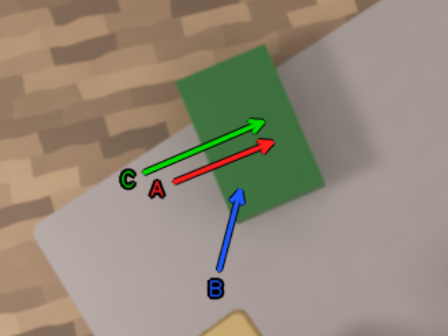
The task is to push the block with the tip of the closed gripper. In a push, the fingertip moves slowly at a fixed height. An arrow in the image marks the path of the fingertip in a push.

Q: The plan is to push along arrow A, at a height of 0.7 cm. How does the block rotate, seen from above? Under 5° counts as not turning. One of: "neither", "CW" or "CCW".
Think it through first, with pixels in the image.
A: The push goes from [175, 181] to [271, 142].
In the image, it goes mostly right.
The center of mass is at [251, 135].
The push's line passes below the center of mass.
Pushing right, below the center of mass, turns it counterclockwise.
Answer: CCW
